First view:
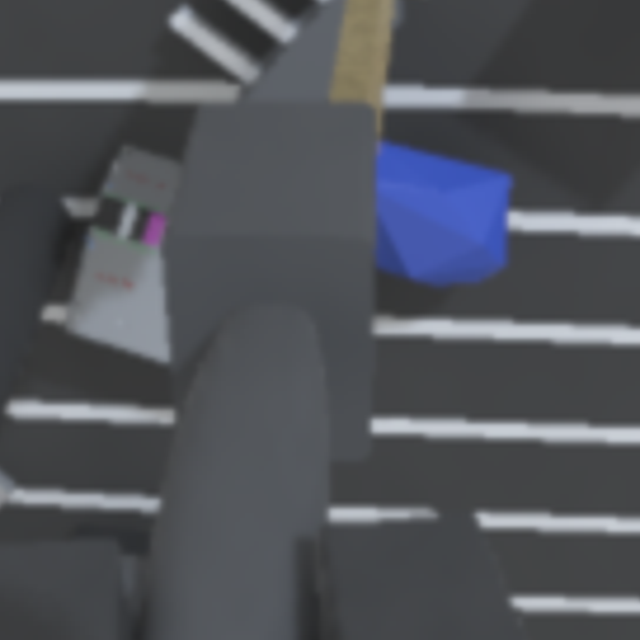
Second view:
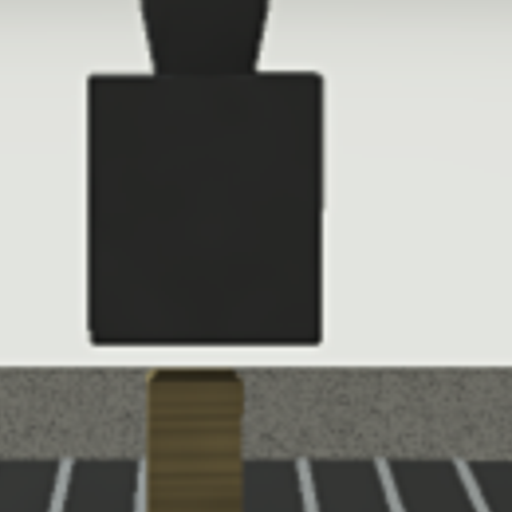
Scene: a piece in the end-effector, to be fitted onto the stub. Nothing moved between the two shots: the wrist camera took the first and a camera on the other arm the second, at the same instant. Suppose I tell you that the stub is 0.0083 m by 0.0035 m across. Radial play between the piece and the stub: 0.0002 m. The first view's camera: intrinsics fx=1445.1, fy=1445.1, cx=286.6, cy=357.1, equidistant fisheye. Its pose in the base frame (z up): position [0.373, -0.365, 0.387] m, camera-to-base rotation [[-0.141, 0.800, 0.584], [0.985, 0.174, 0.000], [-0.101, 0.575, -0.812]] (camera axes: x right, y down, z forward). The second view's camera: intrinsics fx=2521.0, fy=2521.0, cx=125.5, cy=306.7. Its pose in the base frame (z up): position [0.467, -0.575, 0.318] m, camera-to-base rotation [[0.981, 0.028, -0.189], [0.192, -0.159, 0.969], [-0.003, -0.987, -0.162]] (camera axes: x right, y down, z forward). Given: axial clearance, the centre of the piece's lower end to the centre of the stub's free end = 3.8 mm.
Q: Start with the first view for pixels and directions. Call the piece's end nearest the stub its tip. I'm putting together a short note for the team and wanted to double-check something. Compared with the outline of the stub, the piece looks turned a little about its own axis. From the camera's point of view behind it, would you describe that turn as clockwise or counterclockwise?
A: Clockwise
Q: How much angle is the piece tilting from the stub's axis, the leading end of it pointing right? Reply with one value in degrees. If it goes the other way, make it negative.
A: -2
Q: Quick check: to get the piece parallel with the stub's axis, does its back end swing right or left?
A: Left
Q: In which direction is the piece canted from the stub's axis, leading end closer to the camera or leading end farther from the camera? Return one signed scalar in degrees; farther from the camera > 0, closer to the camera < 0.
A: 1
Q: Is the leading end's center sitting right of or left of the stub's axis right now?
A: Left
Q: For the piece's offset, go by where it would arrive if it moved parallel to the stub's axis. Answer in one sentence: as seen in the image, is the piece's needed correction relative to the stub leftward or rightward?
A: Its needed correction is rightward.
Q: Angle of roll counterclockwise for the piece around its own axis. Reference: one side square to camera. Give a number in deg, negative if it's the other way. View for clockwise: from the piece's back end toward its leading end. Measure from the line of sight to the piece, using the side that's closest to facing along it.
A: 8
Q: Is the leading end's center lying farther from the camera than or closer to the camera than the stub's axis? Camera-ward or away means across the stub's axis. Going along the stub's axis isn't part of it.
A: Farther
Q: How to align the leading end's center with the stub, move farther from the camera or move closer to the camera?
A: Closer
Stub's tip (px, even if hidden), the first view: (347, 174)
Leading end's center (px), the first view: (289, 203)
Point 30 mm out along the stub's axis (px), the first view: (318, 380)
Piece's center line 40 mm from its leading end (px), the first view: (249, 519)
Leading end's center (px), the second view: (205, 334)
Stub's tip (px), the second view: (193, 368)
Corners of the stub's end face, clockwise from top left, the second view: (155, 366), (230, 365), (232, 369), (157, 370)
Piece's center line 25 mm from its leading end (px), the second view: (204, 39)
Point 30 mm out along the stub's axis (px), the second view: (194, 21)
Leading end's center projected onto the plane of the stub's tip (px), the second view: (204, 378)
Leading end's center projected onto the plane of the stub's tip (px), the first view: (293, 182)
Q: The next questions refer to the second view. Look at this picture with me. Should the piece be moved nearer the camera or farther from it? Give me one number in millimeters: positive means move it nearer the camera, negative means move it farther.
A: -4.7 mm
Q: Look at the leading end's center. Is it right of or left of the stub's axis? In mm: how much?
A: Right, 0.9 mm
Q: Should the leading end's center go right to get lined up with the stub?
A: No
